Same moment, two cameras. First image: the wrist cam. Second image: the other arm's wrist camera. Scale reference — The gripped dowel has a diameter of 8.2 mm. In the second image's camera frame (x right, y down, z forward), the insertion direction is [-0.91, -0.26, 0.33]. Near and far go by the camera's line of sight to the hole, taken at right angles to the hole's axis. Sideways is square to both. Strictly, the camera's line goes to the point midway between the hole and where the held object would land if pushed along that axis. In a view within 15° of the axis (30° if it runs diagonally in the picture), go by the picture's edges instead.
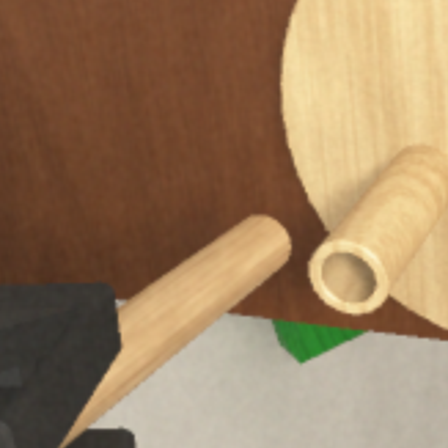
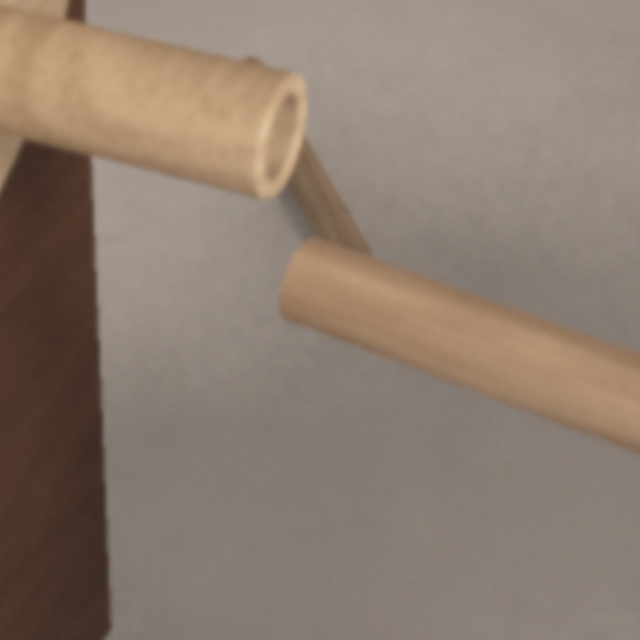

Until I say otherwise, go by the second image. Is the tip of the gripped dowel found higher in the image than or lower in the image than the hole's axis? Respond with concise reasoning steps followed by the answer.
Tip at [301, 279], hole at [284, 137]
Gap along the axis ≈ 5.0 mm
Pushed straight in, it lands at [251, 265]
Its miss has a component of 131.8 px down in the image
Scale that way ≈ 10.73 px/mm
Offset = 131.8 / 10.73 = 12.3 mm
Answer: lower
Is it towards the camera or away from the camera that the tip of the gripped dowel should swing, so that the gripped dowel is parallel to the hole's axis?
towards
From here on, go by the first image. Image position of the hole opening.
[347, 279]
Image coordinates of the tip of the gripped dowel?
[263, 243]
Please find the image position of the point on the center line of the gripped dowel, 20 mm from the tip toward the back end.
[193, 296]
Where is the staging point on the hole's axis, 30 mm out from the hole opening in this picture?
[257, 398]
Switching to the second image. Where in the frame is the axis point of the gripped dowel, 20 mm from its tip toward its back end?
[498, 351]
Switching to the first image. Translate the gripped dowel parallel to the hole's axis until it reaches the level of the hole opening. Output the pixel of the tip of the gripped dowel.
[278, 227]
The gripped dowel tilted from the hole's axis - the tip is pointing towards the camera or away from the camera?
away
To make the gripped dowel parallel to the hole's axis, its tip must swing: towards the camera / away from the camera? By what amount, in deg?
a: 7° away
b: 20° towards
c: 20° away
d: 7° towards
d
